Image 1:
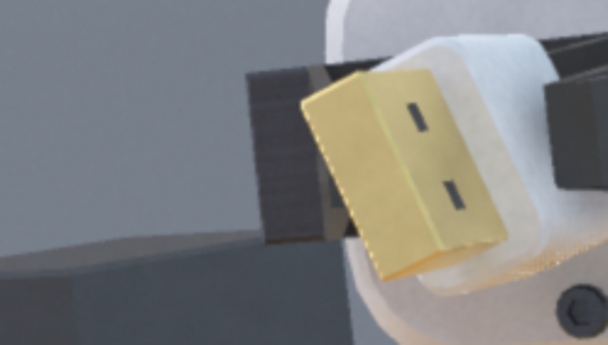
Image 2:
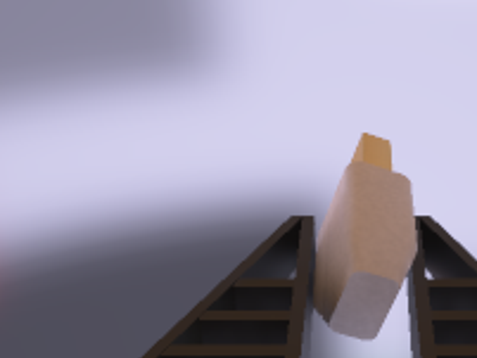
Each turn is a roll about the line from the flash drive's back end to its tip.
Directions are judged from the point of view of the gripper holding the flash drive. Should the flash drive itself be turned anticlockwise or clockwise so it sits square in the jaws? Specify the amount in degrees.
20° anticlockwise

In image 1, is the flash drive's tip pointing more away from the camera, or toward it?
Toward

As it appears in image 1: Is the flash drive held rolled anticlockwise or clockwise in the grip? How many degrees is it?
20° anticlockwise

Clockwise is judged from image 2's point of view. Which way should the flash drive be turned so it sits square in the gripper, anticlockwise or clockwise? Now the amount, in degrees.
20° anticlockwise

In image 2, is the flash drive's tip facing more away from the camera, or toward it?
Away

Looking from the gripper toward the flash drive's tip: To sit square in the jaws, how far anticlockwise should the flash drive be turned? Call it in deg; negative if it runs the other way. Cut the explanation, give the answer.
20
